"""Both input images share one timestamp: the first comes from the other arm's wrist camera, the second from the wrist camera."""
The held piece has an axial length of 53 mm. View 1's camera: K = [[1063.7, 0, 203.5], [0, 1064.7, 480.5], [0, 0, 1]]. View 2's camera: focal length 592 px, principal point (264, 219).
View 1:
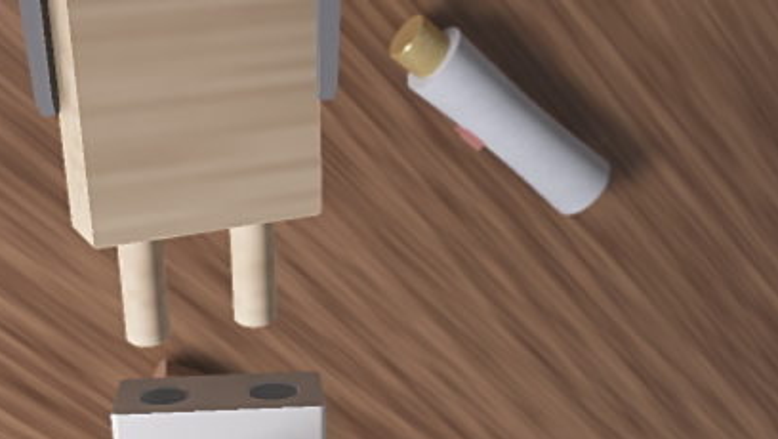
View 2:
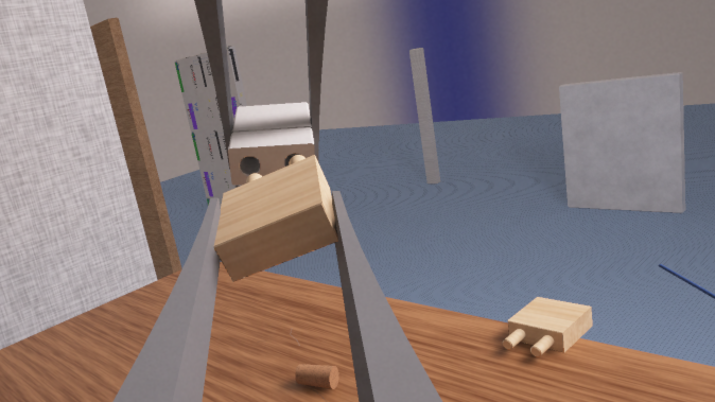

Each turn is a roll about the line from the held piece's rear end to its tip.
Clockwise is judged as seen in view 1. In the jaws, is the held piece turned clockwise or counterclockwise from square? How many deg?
counterclockwise, 20.7°
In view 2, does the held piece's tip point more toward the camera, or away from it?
away
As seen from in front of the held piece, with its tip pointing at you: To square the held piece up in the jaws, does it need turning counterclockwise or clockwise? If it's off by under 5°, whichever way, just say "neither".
counterclockwise
